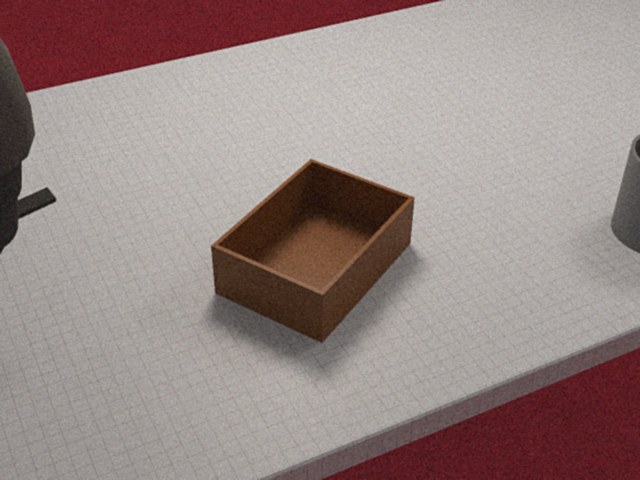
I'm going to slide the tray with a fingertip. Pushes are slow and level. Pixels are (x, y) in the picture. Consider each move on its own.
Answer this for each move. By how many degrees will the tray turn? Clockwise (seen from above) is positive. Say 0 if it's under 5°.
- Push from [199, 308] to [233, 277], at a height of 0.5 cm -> 10
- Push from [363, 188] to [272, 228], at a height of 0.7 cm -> -33
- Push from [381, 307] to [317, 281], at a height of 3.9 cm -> 12
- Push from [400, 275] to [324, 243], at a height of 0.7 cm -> -25
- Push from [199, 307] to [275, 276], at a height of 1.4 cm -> 0
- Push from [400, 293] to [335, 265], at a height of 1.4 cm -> 0
